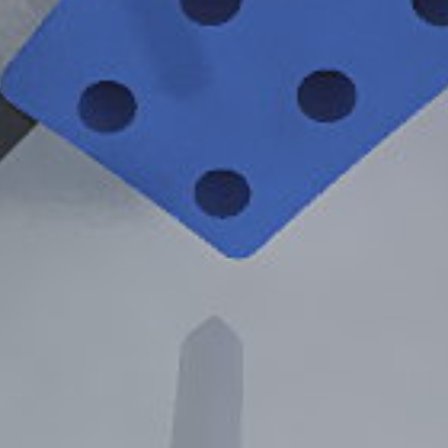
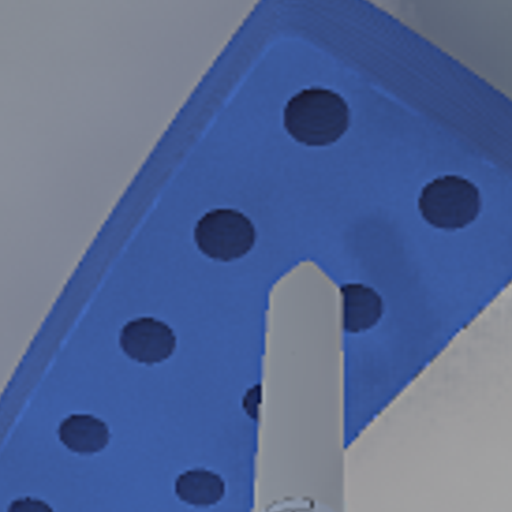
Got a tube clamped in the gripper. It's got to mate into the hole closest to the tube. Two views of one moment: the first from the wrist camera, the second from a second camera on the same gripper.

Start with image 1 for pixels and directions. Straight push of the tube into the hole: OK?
Yes. It's lined up and straight, so slide it straight in.
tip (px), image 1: (214, 322)
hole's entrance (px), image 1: (222, 193)
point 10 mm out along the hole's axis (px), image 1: (220, 214)
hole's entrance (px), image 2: (316, 117)
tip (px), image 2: (307, 267)
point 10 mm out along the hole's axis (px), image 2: (315, 141)
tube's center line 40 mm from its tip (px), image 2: (300, 468)
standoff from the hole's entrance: 50 mm
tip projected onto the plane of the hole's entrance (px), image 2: (316, 118)
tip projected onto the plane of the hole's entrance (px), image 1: (222, 193)
